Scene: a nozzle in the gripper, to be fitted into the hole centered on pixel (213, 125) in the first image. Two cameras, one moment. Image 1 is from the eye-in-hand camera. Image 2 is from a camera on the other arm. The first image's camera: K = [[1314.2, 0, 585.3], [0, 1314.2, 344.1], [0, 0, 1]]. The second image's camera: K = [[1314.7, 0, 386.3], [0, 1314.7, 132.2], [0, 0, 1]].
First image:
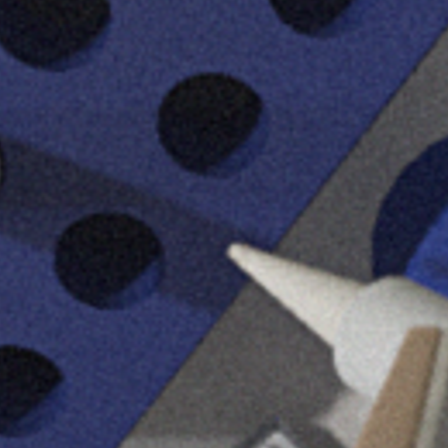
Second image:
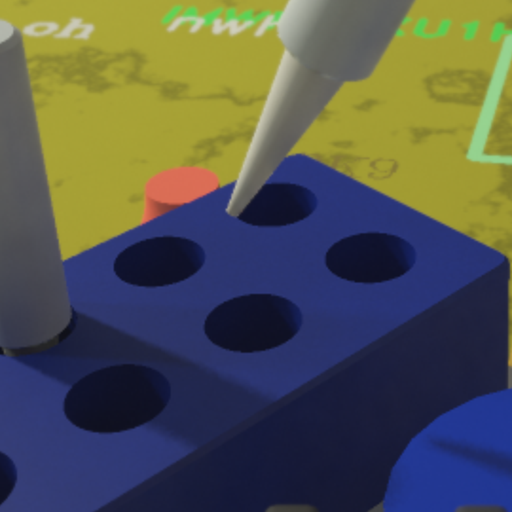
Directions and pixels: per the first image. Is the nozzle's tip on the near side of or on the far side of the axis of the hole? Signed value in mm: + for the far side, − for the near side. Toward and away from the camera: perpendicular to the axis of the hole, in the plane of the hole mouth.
9.3
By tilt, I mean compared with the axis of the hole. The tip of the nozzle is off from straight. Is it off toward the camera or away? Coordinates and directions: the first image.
toward
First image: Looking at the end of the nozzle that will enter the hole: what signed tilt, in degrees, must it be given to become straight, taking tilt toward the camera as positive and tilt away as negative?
-3°
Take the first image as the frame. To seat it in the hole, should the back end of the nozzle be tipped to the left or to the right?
left
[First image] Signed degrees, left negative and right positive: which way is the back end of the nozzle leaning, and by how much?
+29°
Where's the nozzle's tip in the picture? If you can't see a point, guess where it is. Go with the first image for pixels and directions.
x=235, y=251
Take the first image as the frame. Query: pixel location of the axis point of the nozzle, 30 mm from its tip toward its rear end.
x=376, y=330
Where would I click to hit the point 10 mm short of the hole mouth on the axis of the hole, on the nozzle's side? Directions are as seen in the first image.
x=216, y=146
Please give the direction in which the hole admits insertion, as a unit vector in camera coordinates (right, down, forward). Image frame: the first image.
[-0.28, -0.43, 0.86]
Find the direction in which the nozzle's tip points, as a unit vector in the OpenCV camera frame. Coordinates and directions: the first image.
[-0.72, -0.36, 0.60]
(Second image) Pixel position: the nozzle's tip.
x=233, y=212
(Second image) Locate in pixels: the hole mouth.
x=253, y=322
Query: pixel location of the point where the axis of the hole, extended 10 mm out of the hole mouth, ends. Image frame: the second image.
x=248, y=270
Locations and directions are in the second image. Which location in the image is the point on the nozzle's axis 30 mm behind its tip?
x=322, y=53
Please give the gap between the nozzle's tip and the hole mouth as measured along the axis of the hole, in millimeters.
26.5 mm
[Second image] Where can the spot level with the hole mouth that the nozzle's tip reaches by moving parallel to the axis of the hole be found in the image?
x=248, y=357
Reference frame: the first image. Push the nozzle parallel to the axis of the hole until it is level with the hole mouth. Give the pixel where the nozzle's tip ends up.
x=226, y=185
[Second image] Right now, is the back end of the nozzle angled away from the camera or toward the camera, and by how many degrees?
Toward the camera, 10 degrees
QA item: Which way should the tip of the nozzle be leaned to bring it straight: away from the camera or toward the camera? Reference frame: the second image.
The tip should be leaned 10° toward the camera.
